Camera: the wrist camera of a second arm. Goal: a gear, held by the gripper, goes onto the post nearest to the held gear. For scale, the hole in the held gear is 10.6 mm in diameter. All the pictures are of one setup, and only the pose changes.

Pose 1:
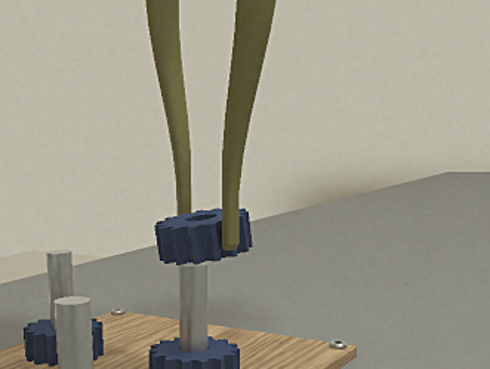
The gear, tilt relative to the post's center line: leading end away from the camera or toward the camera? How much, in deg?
away, 3°

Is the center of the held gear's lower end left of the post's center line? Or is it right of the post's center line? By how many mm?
right, 4.3 mm

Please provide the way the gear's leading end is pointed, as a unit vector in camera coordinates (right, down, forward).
[0.16, 0.94, 0.29]

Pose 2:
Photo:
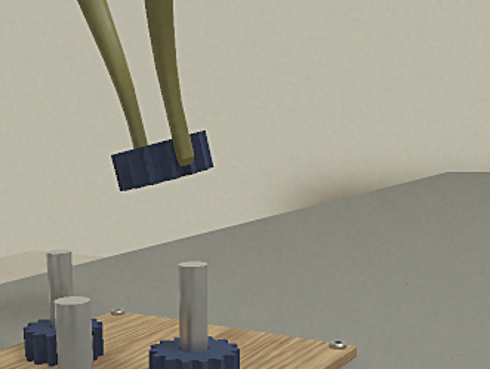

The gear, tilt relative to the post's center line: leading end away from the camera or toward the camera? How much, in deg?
toward, 1°

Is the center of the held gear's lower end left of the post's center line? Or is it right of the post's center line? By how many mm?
left, 8.1 mm

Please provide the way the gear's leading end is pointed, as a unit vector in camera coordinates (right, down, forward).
[0.25, 0.94, 0.22]

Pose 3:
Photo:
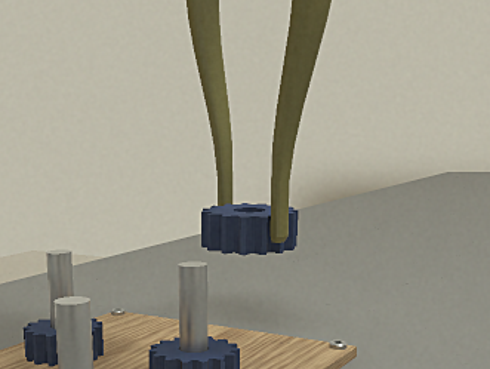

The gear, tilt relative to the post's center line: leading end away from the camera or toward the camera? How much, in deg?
away, 2°

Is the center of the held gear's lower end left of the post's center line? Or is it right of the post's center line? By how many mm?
right, 18.4 mm

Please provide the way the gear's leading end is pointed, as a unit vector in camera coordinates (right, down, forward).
[0.02, 0.96, 0.29]
